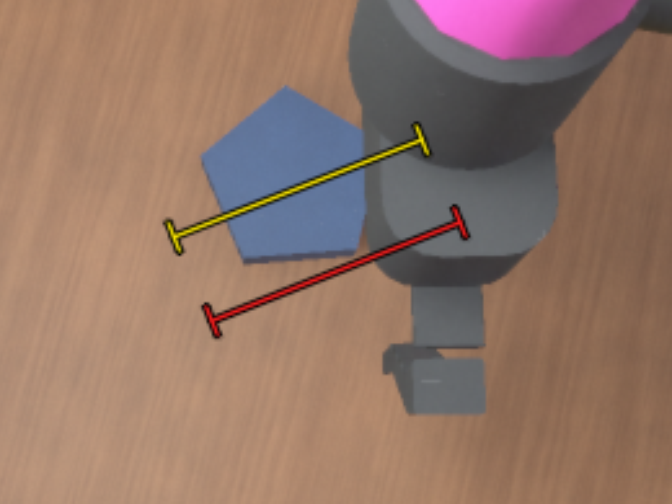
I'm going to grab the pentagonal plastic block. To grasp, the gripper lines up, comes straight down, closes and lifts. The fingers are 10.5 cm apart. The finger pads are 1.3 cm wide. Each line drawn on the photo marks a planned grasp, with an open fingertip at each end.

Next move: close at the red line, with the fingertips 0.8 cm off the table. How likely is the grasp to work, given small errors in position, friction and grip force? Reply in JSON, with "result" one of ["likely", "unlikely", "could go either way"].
{"result": "unlikely"}
